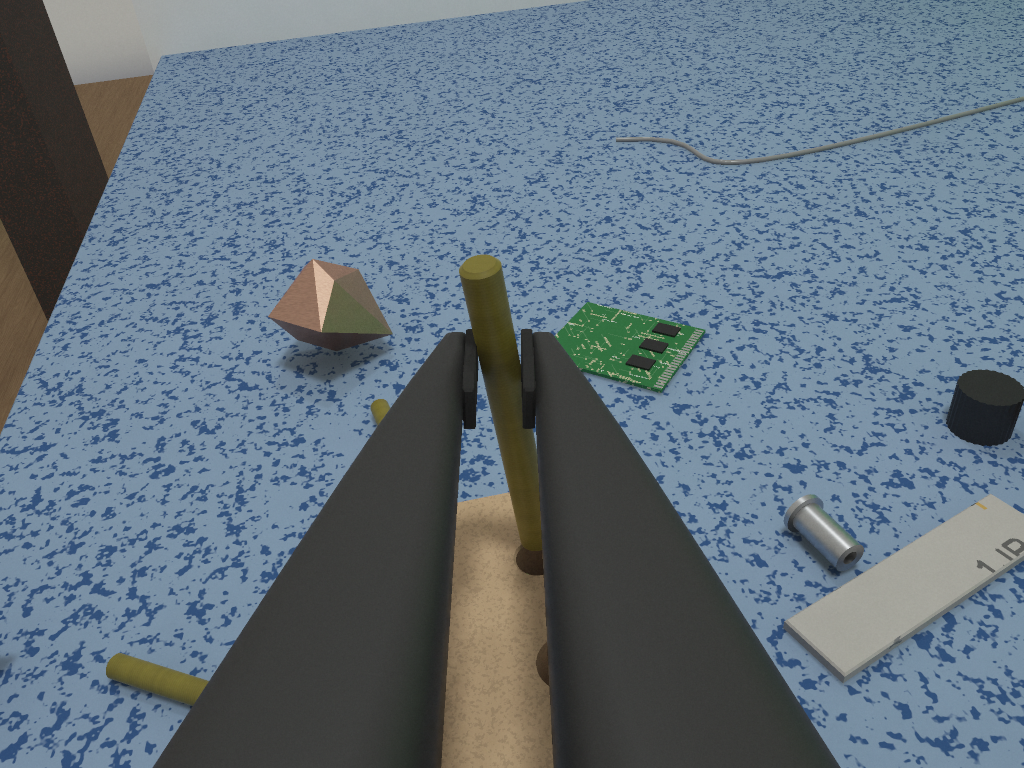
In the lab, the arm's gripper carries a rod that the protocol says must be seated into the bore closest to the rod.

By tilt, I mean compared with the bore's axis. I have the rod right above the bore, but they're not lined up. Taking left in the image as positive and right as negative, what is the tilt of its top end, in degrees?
5°
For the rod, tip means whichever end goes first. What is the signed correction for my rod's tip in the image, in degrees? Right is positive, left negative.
-5°
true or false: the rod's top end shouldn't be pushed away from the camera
false
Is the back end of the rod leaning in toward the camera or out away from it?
toward
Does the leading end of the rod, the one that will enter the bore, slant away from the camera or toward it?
away
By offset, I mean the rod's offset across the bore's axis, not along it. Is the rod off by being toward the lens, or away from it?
Away from the lens, 4.7 mm.
